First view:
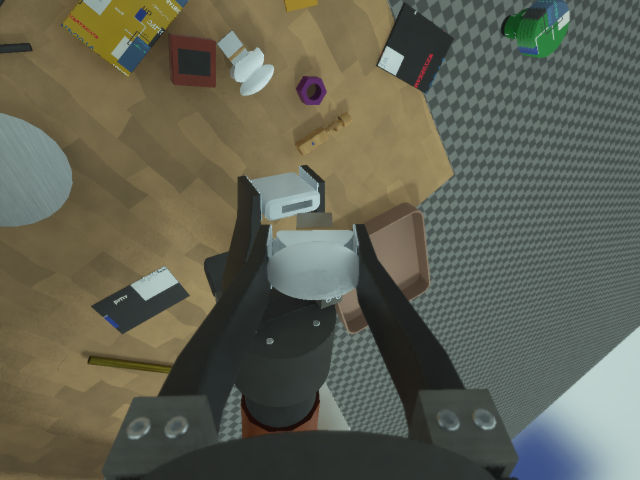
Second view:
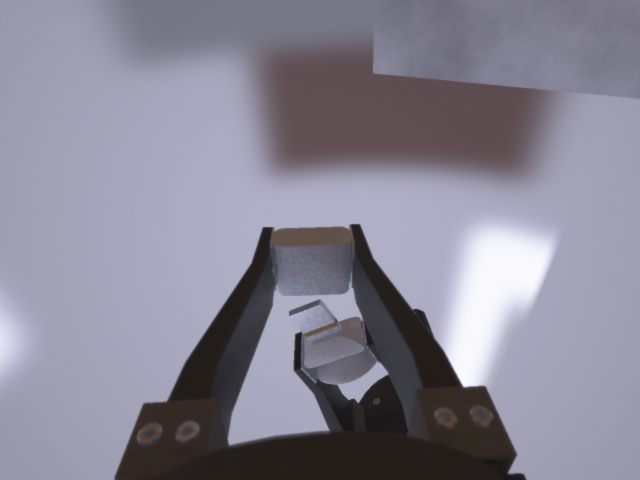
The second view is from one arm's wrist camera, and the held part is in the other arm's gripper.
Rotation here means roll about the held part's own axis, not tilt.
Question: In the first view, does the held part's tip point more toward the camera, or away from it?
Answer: Away
